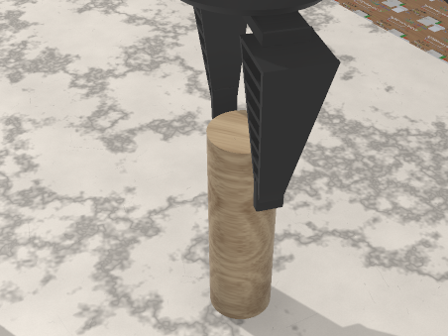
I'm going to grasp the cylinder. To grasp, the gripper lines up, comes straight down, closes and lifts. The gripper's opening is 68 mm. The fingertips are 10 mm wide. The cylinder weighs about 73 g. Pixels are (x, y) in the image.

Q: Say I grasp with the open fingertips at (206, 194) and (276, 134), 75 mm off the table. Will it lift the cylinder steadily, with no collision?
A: No.
